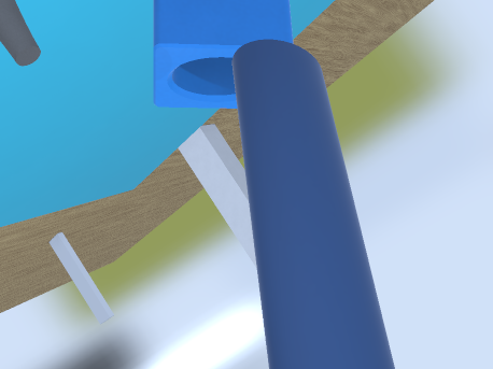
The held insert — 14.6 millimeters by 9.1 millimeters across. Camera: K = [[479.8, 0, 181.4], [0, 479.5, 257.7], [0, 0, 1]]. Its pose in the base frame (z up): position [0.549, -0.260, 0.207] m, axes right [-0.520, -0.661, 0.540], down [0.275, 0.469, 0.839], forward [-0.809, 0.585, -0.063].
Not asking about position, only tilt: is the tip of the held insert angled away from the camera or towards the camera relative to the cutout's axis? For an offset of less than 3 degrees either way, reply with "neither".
away
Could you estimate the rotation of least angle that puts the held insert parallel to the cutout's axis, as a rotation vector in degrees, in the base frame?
[-7, -7, 7]
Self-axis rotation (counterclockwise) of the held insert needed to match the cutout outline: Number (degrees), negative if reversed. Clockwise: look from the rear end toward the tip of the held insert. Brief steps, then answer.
Across its tip, its midline runs from (262, 85) to (293, 47)
Matched to the cutout, that would run from (271, 86) to (283, 44)
So it's rolled about 25° clockwise
Answer: +25
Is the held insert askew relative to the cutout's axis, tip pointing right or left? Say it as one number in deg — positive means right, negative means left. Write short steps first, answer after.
Tip at (277, 66)
30 mm back along its center line: (310, 248)
If it were straight, that would be at (293, 268)
The difference has a component of 14.2 px right
At about 8.46 px/mm, that's 14.2 / 8.46 = 1.7 mm
Its rear end leans asin(1.7 / 30) = 3° that way, so its tip points left
Answer: -3
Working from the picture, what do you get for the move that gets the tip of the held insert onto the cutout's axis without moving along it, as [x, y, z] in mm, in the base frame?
[-5.8, 14.2, -1.6]
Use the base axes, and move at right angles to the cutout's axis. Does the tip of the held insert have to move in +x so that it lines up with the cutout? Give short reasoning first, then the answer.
Move right ≈ -9.3 mm, along [-0.41, -0.77, 0.50]
Move away from the camera ≈ 12.3 mm, along [-0.78, 0.57, 0.25]
x: -9.3 × -0.41 + 12.3 × -0.78 = -5.8 mm
Answer: no
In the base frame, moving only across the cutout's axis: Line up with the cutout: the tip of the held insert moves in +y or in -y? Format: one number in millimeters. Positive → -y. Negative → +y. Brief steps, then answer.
Move right ≈ -9.3 mm, along [-0.41, -0.77, 0.50]
Move away from the camera ≈ 12.3 mm, along [-0.78, 0.57, 0.25]
y: -9.3 × -0.77 + 12.3 × 0.57 = 14.2 mm
Answer: -14.2
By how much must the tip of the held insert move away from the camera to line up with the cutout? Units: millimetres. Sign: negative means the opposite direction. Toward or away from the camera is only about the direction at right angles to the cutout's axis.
+12.3
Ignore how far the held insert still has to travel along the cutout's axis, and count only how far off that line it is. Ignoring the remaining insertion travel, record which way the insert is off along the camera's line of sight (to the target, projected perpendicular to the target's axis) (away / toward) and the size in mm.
Toward, 12.3 mm
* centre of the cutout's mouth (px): (218, 81)
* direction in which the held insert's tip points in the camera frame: [-0.04, -0.88, 0.47]
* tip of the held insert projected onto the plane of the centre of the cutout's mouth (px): (273, 23)
